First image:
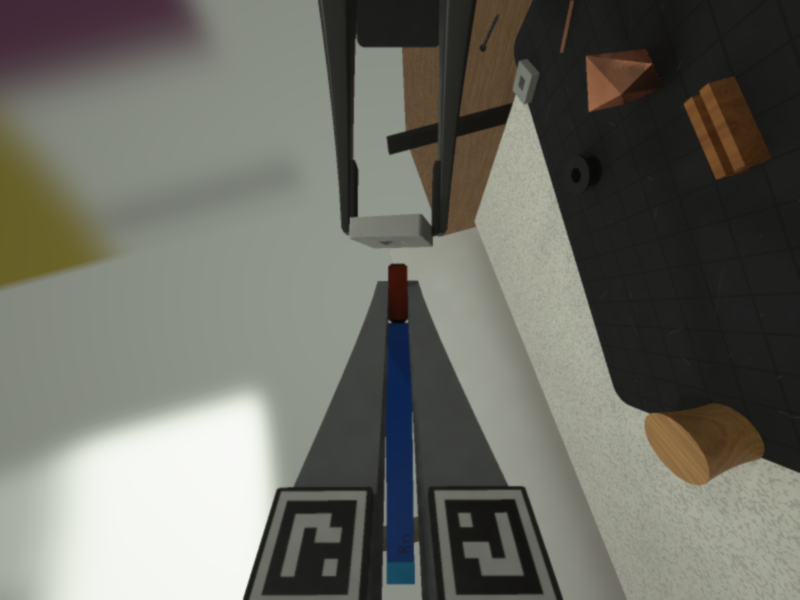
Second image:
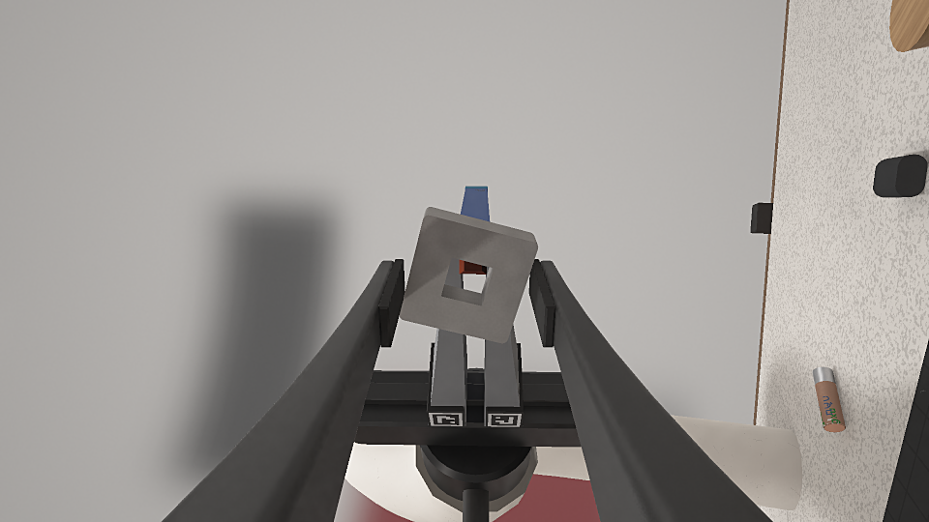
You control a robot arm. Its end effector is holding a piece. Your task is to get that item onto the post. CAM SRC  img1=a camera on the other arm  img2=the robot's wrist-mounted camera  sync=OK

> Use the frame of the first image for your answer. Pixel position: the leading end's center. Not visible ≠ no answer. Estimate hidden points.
(394, 243)
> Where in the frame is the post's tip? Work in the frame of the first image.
(397, 264)
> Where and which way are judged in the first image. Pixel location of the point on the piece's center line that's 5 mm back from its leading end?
(394, 232)
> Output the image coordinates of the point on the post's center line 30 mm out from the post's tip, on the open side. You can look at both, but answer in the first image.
(397, 201)
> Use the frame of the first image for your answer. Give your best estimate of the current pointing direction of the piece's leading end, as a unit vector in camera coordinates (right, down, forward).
[-0.01, 1.00, 0.03]
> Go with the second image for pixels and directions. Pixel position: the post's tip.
(473, 262)
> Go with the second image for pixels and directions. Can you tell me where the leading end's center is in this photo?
(467, 270)
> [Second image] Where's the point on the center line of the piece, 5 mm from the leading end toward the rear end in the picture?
(467, 276)
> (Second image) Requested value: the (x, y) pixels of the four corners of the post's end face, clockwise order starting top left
(463, 253), (482, 253), (481, 271), (463, 270)
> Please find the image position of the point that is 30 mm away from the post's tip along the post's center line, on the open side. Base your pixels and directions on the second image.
(471, 292)
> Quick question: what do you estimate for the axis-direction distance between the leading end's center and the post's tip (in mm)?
10.2
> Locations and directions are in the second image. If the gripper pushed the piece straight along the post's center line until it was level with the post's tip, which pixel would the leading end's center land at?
(467, 261)
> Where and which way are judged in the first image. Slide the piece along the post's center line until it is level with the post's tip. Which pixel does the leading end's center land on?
(394, 264)
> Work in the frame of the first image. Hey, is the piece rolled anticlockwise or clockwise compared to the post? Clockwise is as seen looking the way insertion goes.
Clockwise
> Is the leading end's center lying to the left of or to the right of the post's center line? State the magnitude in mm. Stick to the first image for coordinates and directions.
1.6 mm left
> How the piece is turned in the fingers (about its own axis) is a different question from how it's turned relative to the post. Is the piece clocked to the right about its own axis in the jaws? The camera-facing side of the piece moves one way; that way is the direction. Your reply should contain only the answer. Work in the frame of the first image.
No
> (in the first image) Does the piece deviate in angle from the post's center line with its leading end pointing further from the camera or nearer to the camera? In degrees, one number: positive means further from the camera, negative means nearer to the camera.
5
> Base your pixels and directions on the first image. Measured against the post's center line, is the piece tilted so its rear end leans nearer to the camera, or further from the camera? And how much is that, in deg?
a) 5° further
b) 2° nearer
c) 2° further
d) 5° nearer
d
